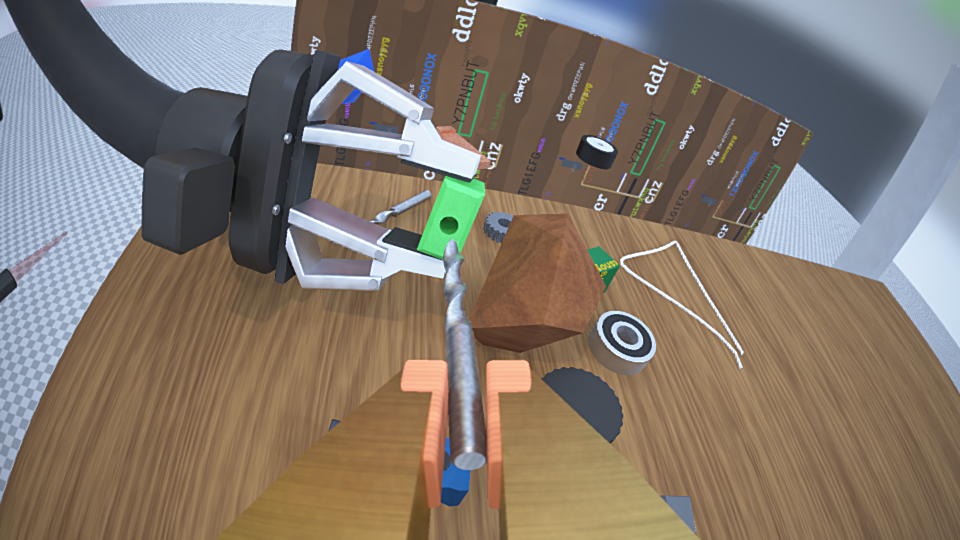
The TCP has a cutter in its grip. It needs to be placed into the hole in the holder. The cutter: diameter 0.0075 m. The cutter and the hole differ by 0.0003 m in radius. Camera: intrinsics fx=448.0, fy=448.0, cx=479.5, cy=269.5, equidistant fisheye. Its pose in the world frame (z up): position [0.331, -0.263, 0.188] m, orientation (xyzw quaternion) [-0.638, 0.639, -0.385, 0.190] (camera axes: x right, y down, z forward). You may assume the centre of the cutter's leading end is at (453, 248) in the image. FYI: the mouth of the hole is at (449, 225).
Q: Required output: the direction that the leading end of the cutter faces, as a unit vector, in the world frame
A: [0.97, -0.08, -0.21]
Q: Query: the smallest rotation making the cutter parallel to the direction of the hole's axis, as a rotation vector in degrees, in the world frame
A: [-1, 6, -6]
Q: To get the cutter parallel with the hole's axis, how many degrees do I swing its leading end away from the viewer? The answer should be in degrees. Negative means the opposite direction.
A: 6
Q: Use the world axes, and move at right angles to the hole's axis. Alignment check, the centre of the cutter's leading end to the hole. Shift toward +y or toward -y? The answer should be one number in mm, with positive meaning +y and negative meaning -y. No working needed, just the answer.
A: 3.3
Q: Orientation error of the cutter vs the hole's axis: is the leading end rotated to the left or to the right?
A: Left
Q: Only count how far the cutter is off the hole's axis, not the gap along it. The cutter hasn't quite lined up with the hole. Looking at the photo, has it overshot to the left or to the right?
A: It has overshot to the right.
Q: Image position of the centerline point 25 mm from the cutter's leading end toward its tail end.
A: (455, 284)
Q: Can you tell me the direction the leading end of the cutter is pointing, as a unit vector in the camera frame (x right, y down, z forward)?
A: [-0.08, -0.49, 0.87]
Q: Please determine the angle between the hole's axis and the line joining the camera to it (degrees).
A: 17°
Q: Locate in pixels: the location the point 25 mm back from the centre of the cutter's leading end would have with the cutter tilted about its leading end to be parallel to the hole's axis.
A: (448, 274)
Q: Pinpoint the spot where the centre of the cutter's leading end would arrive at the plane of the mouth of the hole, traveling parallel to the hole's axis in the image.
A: (457, 225)
